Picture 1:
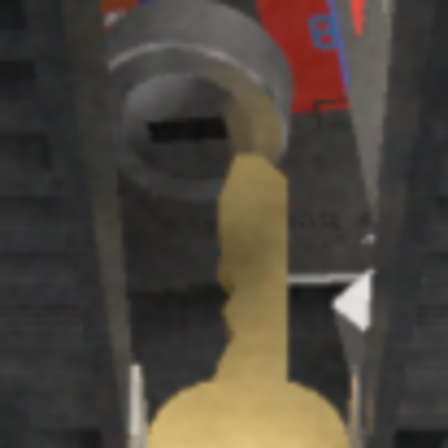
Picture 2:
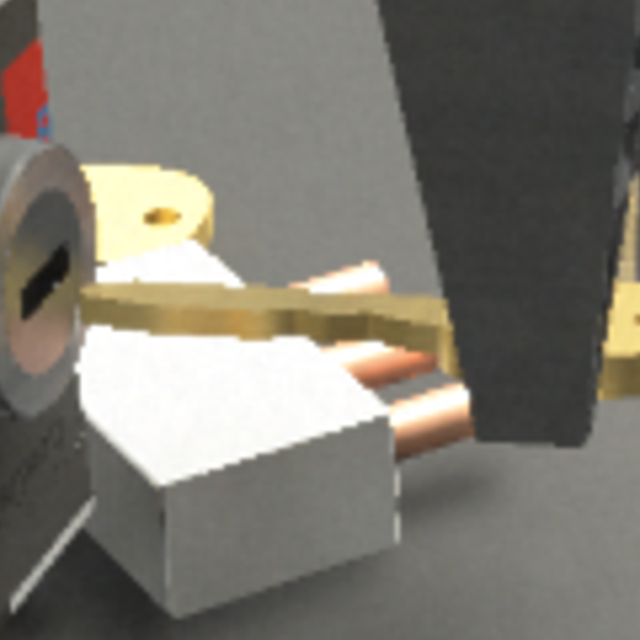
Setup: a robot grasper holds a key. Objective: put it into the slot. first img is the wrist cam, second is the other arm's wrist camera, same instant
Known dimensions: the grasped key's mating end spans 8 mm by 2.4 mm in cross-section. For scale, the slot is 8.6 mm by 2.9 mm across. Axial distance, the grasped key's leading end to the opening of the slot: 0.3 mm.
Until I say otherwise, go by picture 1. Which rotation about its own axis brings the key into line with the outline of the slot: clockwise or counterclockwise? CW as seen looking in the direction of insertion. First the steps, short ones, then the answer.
Across its tip, its midline runs from (236, 163) to (259, 163)
Matched to the slot, that would run from (236, 165) to (259, 161)
So it's rolled about 13° clockwise
Answer: Counterclockwise
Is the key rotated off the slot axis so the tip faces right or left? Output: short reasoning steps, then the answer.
Tip at (247, 163)
30 mm back along its center line: (247, 404)
If it were straight, that would be at (209, 407)
The difference has a component of 36.7 px right
At about 9.92 px/mm, that's 36.7 / 9.92 = 3.7 mm
Its rear end leans asin(3.7 / 30) = 7° that way, so its tip points left
Answer: Left
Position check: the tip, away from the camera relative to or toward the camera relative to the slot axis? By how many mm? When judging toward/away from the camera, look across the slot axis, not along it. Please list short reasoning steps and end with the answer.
Picture 1: tip at (247, 163), slot at (187, 129)
Picture 2: tip at (84, 304), slot at (44, 281)
Let g be the gap along the axis, d the offset away from picture 1's camera, and s the offset to the right in picture 1
s ≈ 6.8 mm
In picture 1 it looks 1.8 mm out along the axis: 0.73 g + 0.68 d - 0.02 s = 1.8
In picture 2 it looks 1.4 mm across the axis (down is positive): 0.99 d - 0.16 s = 1.4
Solving: g = 0.3 mm, d = 2.5 mm
Answer: 2.5 mm away
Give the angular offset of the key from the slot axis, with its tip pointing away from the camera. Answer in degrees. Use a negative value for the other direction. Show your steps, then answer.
If it were straight, the key would be seen about 48° from end-on
It's seen about 46° from end-on
Its rear end leans 48 - 46 = 2° toward the camera, so its tip points away from the camera
Answer: 2
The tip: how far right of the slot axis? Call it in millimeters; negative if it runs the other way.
6.8
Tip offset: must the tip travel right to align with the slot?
No
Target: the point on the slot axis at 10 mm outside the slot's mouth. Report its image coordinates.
(174, 209)
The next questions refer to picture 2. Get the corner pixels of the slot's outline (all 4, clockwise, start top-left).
(65, 238), (69, 272), (22, 325), (18, 290)
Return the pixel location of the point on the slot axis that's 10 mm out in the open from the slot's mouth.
(169, 297)
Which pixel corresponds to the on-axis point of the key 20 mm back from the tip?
(340, 321)
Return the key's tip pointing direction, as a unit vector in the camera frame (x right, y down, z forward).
[-0.99, -0.07, 0.11]
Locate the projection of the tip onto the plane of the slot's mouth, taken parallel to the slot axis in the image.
(80, 303)
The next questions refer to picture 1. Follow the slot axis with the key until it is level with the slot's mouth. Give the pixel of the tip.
(248, 161)
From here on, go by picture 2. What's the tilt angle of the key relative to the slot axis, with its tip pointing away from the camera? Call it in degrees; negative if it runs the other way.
-7
